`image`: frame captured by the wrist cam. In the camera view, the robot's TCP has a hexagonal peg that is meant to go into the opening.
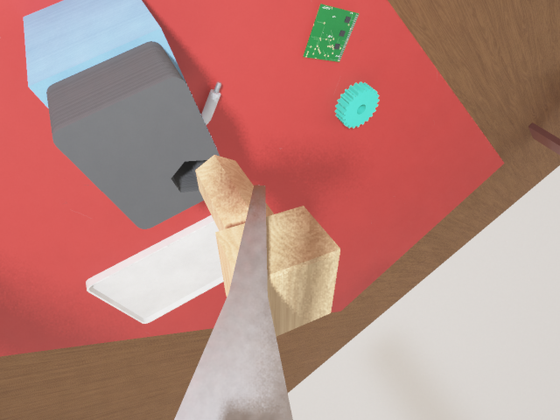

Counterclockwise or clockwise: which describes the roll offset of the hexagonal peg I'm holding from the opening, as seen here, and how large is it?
Clockwise, 16°.

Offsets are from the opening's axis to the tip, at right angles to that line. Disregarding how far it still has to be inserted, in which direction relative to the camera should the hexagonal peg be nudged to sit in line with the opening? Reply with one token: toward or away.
away

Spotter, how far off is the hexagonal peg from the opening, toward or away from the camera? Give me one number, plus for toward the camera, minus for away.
+23.6 mm

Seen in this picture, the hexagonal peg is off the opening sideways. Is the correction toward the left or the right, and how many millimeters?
Toward the left, 12.4 mm

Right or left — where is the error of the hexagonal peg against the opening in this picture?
Right

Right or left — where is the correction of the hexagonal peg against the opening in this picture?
Left

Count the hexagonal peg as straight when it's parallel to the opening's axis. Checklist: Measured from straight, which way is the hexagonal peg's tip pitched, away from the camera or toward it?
The tip is pitched 11° away from the camera.

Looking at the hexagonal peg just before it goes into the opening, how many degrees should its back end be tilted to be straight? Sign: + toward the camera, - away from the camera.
-11°
